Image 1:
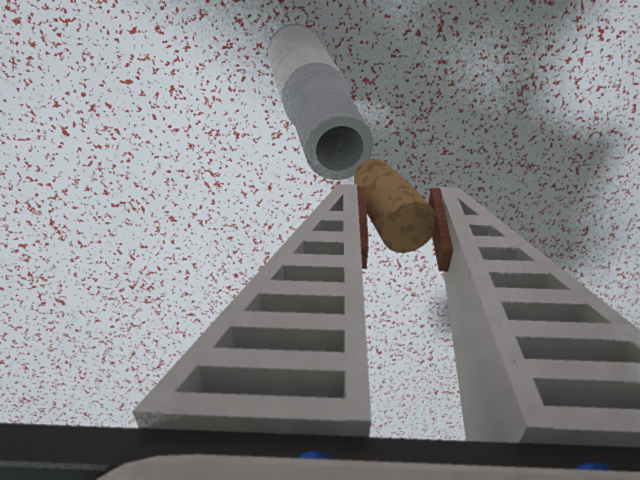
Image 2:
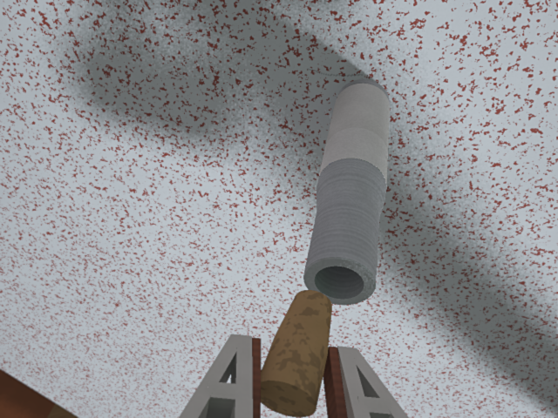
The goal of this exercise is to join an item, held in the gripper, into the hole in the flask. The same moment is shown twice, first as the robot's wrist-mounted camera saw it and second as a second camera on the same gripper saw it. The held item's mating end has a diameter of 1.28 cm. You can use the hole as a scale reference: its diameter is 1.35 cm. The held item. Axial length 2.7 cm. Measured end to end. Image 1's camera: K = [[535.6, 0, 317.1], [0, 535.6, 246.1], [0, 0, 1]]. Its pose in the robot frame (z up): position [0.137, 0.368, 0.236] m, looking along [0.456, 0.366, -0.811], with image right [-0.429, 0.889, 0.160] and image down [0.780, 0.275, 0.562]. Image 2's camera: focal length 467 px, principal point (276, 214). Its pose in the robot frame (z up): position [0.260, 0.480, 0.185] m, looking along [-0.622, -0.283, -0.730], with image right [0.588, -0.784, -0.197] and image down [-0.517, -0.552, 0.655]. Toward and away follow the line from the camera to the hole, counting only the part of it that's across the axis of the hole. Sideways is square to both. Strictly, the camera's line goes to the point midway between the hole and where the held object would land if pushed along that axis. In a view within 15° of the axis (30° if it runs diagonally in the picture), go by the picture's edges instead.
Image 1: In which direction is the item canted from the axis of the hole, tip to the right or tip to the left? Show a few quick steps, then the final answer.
Tip at (371, 175)
20 mm back along its center line: (399, 213)
If it were straight, that would be at (392, 214)
The difference has a component of 6.7 px to the right
At about 4.29 px/mm, that's 6.7 / 4.29 = 1.6 mm
Its back end leans asin(1.6 / 20) = 5° that way, so its tip points to the left
Answer: Left
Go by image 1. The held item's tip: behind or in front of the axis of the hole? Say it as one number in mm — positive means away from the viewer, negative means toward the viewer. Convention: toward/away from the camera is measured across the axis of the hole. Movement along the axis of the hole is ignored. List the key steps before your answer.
Image 1: tip at (371, 175), hole at (339, 149)
Image 2: tip at (313, 303), hole at (338, 283)
Let g be the gap along the axis, d the offset away from image 1's camera, and s the offset to the right in image 1
s ≈ 4.4 mm
In image 1 it looks 9.9 mm out along the axis: 0.45 g + 0.89 d - 0.03 s = 9.9
In image 2 it looks 5.9 mm out along the axis: 0.76 g - 0.63 d + 0.17 s = 5.9
Solving: g = 11.4 mm, d = 5.5 mm
Answer: 5.5
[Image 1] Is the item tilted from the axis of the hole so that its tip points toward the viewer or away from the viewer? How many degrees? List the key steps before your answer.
Tip at (371, 175)
20 mm back along its center line: (399, 213)
If it were straight, that would be at (392, 214)
The difference has a component of 3.1 px away from the viewer
At about 3.45 px/mm, that's 3.1 / 3.45 = 0.9 mm
Its back end leans asin(0.9 / 20) = 3° that way, so its tip points toward the viewer
Answer: Toward, 3°
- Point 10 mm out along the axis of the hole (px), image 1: (347, 164)
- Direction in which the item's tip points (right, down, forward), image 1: [-0.25, -0.56, 0.79]
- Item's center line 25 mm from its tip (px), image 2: (286, 393)
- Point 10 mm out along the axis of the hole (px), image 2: (335, 312)
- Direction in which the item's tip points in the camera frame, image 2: [0.28, -0.62, 0.73]
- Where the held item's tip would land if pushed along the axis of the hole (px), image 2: (319, 269)
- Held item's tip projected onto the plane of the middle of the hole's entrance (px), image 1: (361, 157)
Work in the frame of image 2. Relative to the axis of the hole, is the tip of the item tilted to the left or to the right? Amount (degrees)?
Right, 5°
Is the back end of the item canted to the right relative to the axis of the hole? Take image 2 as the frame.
No
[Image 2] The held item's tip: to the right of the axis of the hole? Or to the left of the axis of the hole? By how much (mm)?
Left, 5.8 mm
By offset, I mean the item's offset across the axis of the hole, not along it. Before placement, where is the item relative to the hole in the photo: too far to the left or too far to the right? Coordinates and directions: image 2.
It's too far to the left.
